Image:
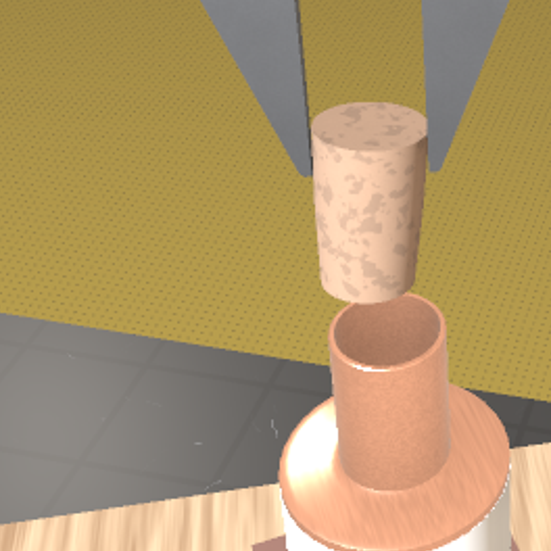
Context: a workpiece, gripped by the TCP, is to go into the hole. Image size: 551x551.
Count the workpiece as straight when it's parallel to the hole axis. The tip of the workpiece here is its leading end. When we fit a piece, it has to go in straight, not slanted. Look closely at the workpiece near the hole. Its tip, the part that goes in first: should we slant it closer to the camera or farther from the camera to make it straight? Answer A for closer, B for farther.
B

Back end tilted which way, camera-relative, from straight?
Away from the camera.

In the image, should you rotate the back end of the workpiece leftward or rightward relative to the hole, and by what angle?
Leftward, 4°

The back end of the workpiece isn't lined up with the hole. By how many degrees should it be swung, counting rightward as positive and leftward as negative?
-4°

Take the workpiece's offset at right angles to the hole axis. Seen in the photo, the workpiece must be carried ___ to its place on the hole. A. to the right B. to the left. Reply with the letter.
A

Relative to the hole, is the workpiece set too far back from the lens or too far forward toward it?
Too far back from the lens, 2 mm.

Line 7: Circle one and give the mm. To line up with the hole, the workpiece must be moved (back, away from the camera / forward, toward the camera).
Forward, toward the camera, 2 mm
